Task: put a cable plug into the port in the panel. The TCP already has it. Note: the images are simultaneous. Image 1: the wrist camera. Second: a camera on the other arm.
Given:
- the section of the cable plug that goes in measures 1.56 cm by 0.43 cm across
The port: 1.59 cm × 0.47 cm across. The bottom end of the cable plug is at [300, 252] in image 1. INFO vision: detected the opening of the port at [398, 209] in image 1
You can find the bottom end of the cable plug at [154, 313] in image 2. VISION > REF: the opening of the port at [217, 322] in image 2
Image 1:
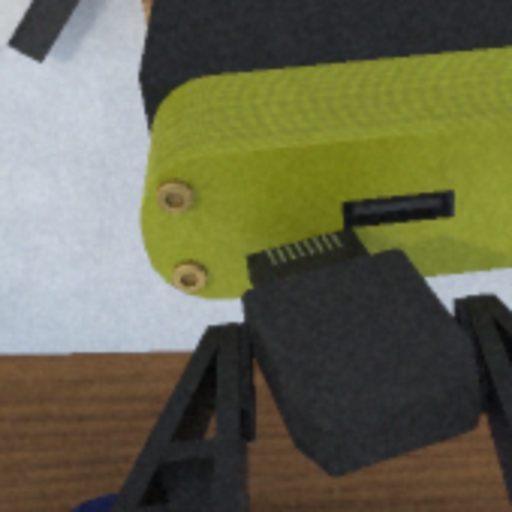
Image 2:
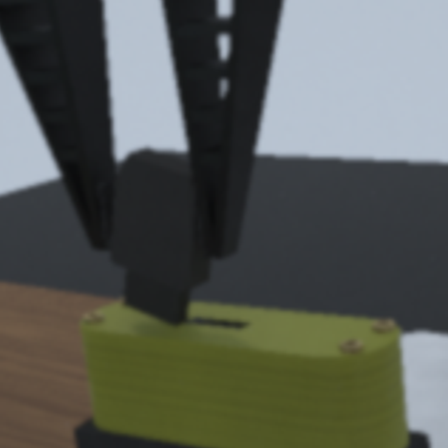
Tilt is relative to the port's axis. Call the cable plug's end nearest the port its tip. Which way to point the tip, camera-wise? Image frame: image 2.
Toward the camera.

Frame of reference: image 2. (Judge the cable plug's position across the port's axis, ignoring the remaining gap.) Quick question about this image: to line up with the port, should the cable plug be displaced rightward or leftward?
It should be displaced rightward.

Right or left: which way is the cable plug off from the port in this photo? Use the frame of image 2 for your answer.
It's off to the left.

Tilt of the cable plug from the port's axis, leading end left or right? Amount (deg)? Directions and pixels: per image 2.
left, 12 degrees

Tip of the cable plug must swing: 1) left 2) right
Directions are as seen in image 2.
2

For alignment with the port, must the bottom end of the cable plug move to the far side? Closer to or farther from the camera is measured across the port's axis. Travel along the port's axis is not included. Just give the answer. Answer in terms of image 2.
no

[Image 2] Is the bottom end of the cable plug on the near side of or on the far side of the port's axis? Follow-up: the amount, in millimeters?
far side, 6 mm
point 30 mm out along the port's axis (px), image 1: [436, 352]
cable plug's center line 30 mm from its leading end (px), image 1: [382, 390]
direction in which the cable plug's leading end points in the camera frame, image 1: [-0.37, -0.47, 0.80]
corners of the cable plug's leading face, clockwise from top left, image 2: [122, 305], [134, 300], [187, 322], [176, 328]
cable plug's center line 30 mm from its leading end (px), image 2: [166, 190]
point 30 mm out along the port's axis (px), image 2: [201, 192]
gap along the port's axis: 2 mm
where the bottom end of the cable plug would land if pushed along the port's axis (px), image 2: [156, 322]
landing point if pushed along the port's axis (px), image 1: [299, 243]
